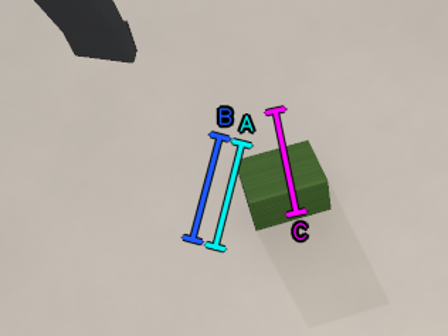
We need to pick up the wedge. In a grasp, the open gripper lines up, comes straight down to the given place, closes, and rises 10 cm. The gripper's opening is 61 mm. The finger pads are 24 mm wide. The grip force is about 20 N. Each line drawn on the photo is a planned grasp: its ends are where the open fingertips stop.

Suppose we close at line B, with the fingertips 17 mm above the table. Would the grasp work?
No.
